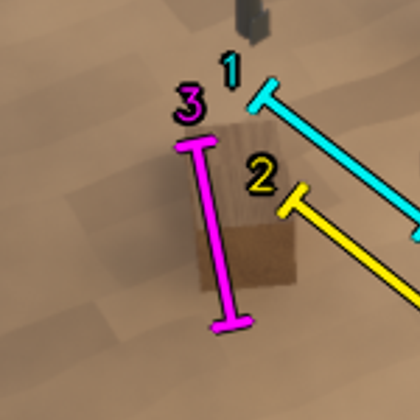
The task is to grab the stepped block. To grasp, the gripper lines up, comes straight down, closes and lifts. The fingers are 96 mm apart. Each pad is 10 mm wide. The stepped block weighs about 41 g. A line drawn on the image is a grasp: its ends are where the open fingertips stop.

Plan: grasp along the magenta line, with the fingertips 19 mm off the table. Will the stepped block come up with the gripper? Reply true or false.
true
